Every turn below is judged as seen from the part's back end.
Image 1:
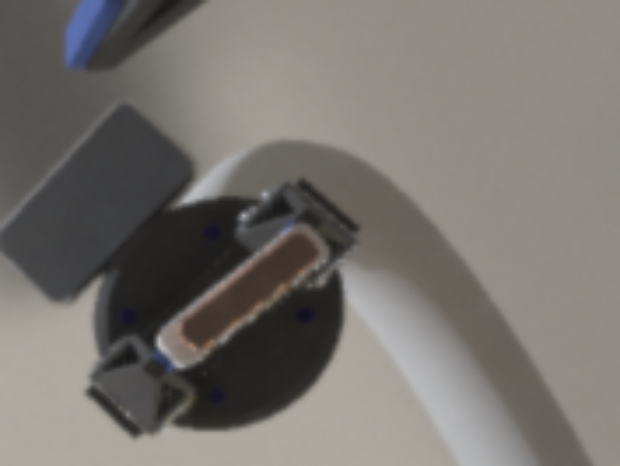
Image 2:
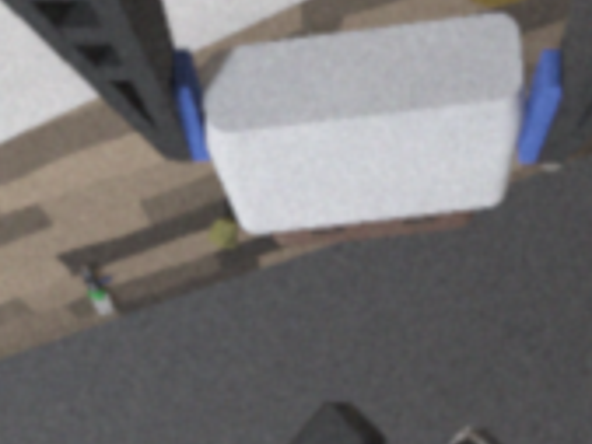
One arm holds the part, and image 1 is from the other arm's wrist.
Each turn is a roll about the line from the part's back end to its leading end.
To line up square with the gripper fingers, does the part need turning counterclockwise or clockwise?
clockwise
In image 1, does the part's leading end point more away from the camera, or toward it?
toward
